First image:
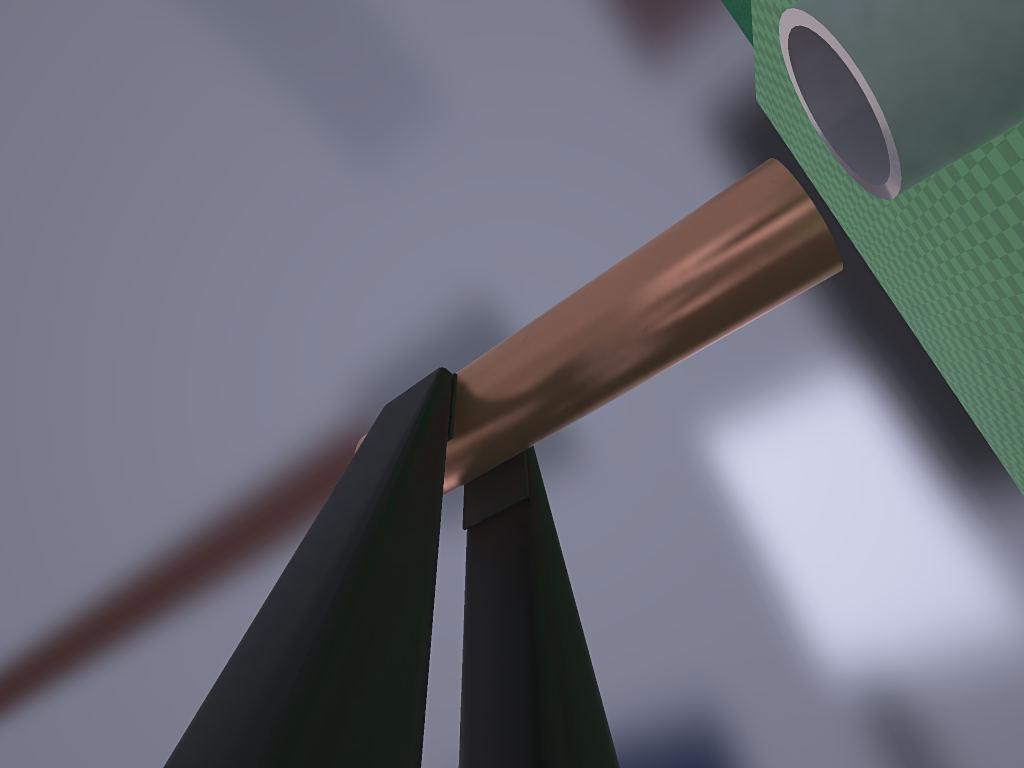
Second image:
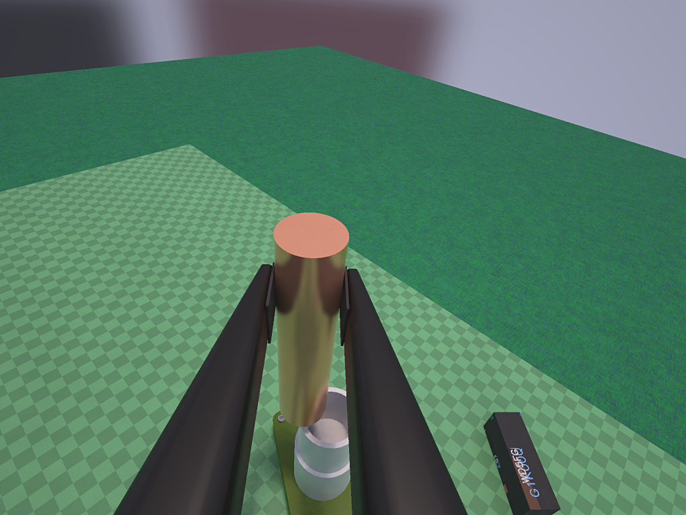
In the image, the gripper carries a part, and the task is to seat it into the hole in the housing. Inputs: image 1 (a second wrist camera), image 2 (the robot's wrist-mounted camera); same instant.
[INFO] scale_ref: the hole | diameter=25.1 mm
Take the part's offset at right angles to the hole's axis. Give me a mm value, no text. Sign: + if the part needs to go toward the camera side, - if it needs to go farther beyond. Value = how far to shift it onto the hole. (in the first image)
9
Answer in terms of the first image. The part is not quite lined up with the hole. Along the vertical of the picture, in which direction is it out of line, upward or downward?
Downward
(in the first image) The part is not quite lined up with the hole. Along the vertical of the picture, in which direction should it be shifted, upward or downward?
Upward
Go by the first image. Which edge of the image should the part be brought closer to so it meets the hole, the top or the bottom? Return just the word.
top
